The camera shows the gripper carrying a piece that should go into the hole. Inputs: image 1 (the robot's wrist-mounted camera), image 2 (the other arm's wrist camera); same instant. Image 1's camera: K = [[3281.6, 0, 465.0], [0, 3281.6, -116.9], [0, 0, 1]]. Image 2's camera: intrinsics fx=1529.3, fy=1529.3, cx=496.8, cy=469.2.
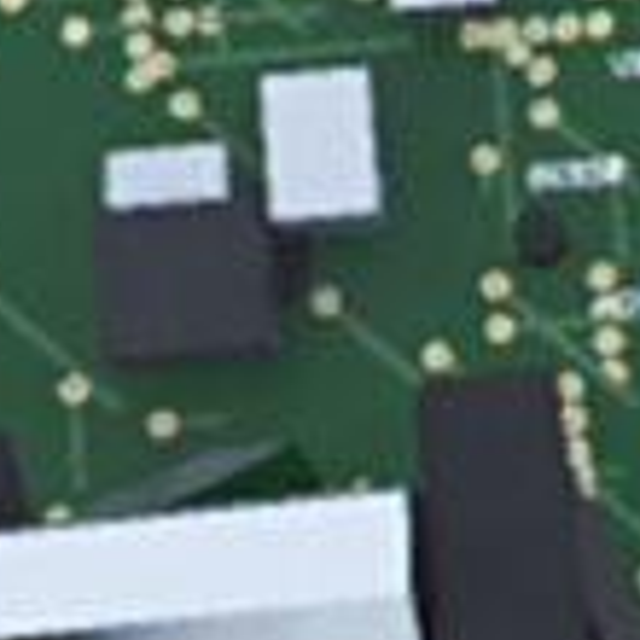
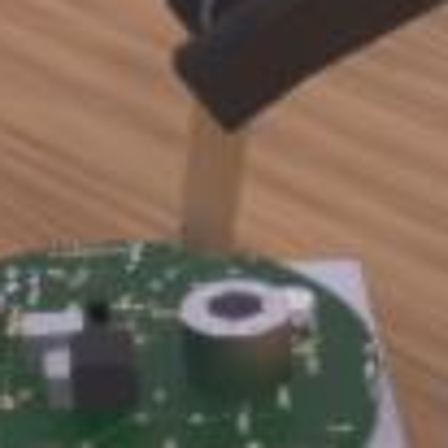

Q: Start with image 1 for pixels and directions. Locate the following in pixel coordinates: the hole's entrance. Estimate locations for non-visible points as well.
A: (250, 610)
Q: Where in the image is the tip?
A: (263, 517)
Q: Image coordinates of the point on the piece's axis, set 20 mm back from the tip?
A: (194, 559)
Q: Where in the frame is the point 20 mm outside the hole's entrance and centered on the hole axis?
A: (212, 592)
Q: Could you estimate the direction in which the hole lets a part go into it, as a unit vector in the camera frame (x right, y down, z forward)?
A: [0.04, 0.26, 0.96]
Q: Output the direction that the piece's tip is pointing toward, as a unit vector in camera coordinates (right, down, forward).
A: [0.11, 0.09, 0.99]
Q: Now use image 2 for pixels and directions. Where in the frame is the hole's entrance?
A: (235, 305)
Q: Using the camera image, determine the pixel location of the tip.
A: (202, 247)
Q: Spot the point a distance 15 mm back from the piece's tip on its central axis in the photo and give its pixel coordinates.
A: (214, 160)
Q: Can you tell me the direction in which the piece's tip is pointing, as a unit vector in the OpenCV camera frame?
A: [-0.24, 0.75, 0.61]
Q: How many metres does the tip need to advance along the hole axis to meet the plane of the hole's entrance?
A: 0.009 m
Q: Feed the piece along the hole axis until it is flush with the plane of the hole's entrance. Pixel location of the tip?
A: (205, 300)
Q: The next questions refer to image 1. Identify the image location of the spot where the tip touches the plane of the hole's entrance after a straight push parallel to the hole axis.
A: (278, 529)
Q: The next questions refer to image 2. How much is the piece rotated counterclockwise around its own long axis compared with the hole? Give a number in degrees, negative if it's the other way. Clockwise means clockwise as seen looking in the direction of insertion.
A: +1
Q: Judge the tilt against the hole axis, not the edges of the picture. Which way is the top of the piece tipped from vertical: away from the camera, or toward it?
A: toward
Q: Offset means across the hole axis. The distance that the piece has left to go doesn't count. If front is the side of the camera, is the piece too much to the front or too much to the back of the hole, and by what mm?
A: Too much to the back, 2 mm.
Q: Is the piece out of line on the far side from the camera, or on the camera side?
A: On the far side from the camera, 2 mm.
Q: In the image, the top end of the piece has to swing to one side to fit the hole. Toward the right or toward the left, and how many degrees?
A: Toward the left, 10°
